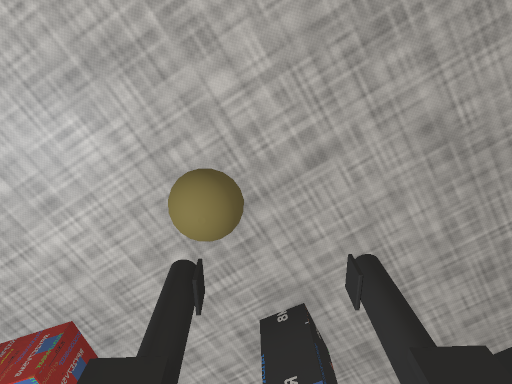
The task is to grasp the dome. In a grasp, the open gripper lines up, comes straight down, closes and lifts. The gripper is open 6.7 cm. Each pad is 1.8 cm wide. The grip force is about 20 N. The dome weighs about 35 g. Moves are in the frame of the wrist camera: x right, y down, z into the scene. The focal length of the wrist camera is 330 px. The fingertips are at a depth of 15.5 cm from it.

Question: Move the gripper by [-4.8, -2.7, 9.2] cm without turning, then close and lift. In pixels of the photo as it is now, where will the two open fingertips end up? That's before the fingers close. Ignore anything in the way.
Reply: [158, 208] and [248, 205]

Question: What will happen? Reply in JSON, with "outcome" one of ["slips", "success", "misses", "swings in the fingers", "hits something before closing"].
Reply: {"outcome": "slips"}
